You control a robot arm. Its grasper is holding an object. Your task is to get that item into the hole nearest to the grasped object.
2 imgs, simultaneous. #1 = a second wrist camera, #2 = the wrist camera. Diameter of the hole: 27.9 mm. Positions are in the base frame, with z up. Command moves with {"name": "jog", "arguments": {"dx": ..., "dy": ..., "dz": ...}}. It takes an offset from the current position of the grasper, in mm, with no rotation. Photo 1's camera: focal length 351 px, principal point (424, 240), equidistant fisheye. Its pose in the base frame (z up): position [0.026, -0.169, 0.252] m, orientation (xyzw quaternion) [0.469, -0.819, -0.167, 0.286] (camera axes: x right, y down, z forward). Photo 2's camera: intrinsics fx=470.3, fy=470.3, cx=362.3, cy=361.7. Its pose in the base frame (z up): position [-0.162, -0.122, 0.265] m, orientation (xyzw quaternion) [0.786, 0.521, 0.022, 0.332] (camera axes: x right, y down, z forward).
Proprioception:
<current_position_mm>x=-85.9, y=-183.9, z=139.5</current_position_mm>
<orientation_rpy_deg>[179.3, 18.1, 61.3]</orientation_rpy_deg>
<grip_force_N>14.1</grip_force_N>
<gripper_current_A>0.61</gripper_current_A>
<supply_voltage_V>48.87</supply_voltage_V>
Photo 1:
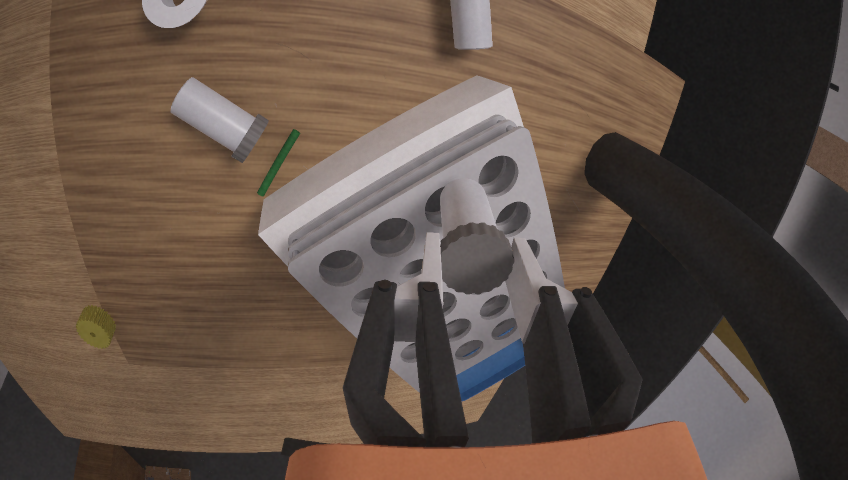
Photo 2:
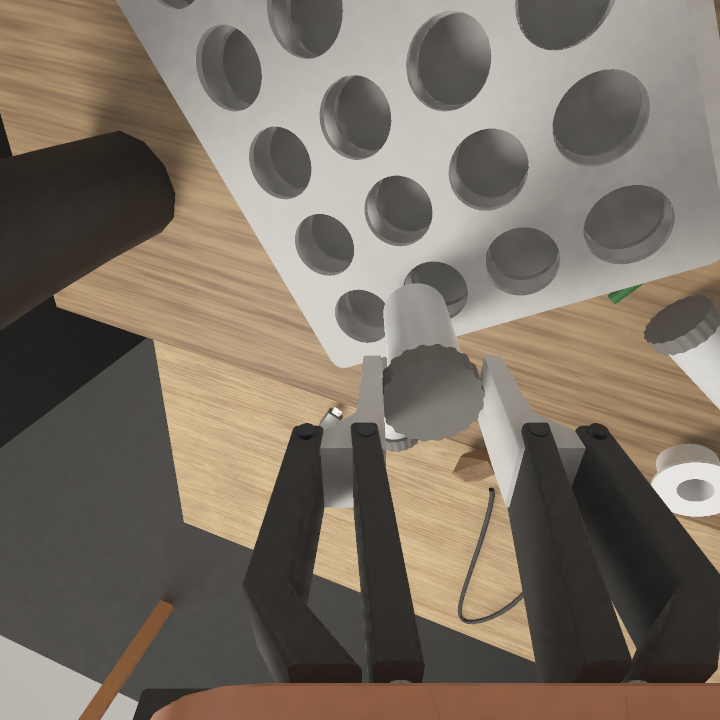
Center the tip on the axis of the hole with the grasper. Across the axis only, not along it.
{"name": "jog", "arguments": {"dx": -3.1, "dy": 9.8, "dz": 0.0}}
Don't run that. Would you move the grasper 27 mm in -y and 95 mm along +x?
{"name": "jog", "arguments": {"dx": 95.0, "dy": -27.0, "dz": 0.0}}
